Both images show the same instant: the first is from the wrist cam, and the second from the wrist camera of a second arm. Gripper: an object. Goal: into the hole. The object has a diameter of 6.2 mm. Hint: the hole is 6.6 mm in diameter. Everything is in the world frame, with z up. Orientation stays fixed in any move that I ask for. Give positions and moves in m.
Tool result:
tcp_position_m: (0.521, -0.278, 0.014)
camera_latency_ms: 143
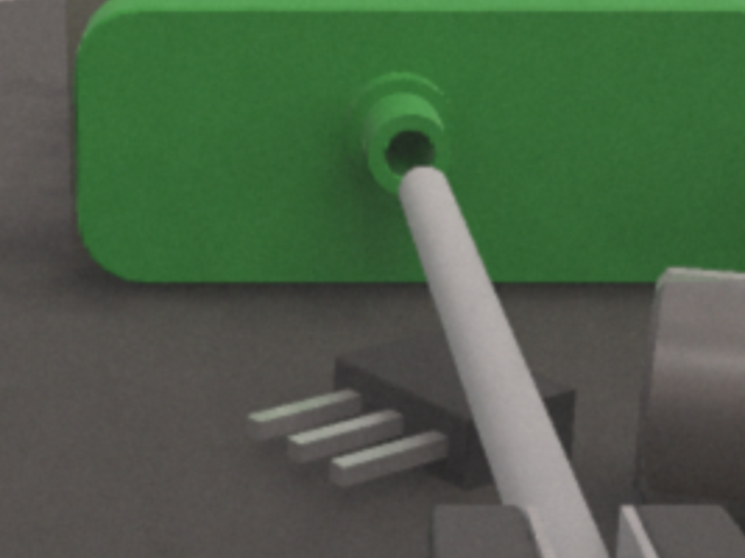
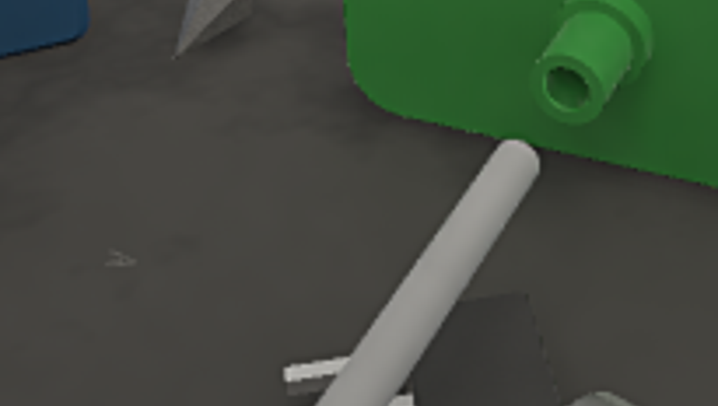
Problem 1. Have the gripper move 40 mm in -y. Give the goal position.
(0.521, -0.318, 0.014)
